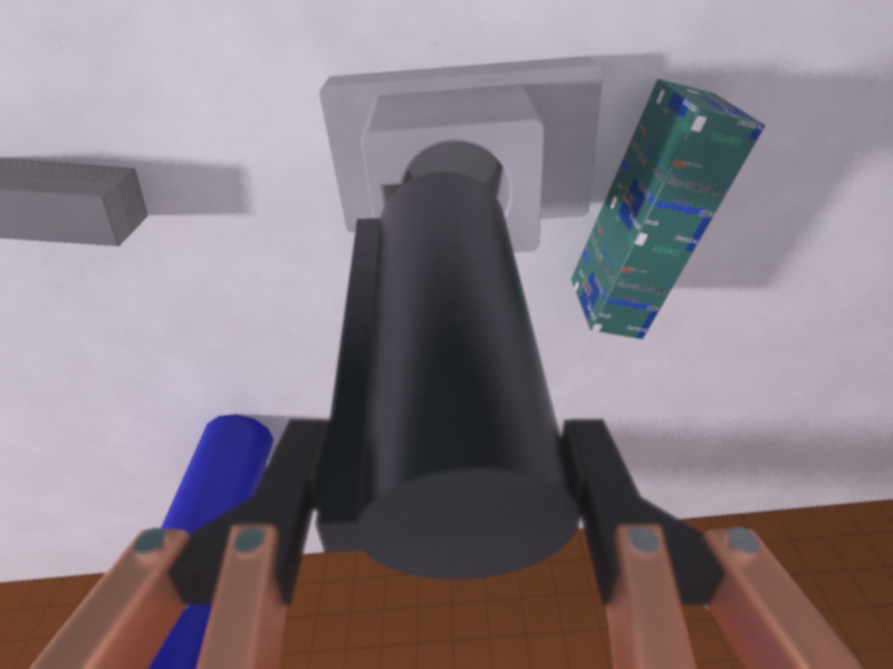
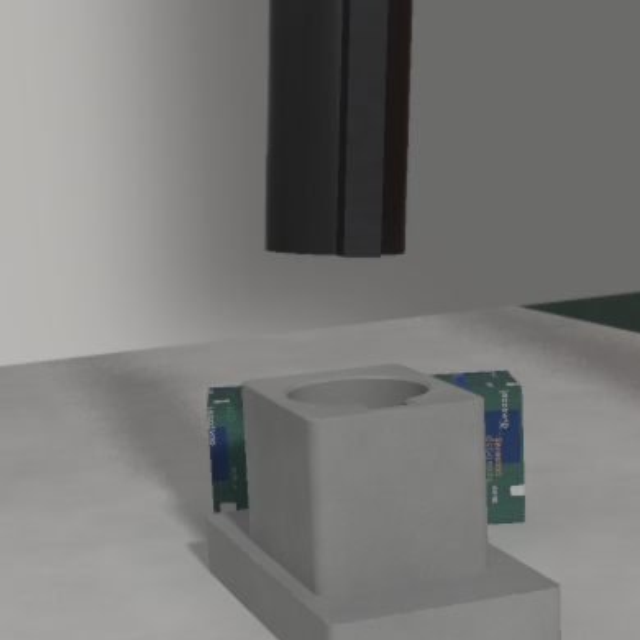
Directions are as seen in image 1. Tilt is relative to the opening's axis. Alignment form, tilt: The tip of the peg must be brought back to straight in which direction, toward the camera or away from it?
The tip must be brought back 5° away from the camera.
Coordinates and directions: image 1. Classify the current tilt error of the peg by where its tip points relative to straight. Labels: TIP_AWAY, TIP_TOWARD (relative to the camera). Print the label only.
TIP_TOWARD
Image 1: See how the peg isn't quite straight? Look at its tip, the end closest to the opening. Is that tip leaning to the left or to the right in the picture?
Left
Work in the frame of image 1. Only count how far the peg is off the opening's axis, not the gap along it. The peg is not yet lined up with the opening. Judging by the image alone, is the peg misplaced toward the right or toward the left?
Toward the left
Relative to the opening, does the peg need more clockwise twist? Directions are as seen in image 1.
No.
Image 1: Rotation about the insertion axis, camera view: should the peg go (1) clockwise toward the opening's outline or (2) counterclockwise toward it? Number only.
2
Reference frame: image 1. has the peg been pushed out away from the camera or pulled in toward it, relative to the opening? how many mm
pulled in toward the camera, 7.0 mm
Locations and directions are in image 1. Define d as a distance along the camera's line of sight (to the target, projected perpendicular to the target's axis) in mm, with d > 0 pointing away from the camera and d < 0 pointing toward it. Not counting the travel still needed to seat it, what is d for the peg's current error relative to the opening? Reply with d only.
-7.0
